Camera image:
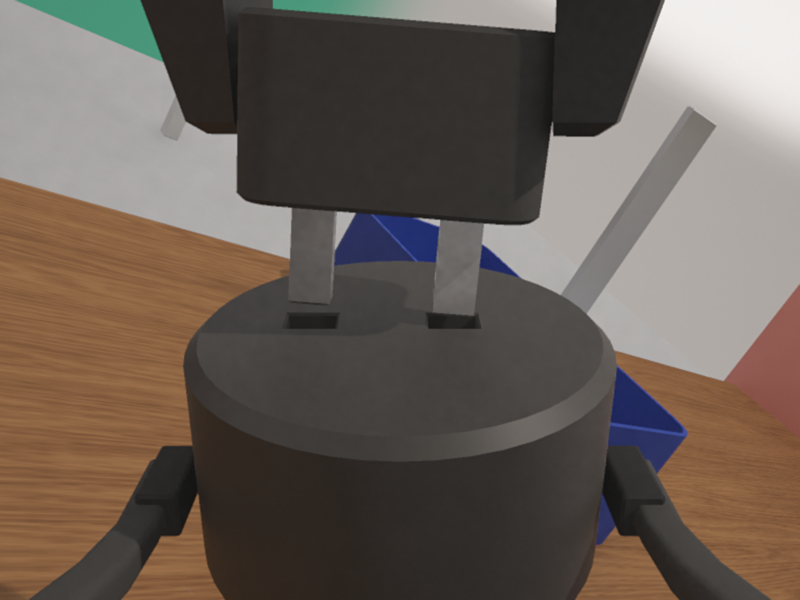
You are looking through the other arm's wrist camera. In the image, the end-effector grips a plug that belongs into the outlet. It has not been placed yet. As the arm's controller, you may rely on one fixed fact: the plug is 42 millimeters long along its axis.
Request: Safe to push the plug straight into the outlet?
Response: Not yet. Swing the plug's back end 5° left and 4° towards the camera, pivoting on its leading end. Then push it straight in.
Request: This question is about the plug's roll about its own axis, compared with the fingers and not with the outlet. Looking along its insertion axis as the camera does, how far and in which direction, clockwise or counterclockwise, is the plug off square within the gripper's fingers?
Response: It's 16° counterclockwise off square in the fingers.
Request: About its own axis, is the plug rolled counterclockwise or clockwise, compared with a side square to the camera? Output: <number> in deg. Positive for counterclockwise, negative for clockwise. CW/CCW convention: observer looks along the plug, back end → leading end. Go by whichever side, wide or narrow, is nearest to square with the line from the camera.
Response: -1
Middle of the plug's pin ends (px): x=381, y=307
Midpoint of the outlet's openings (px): x=381, y=320
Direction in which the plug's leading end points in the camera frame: [-0.08, 0.95, 0.31]
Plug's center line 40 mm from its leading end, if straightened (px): x=378, y=35
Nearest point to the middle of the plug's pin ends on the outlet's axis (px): x=381, y=306
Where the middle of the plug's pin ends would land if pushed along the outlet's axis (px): x=381, y=320
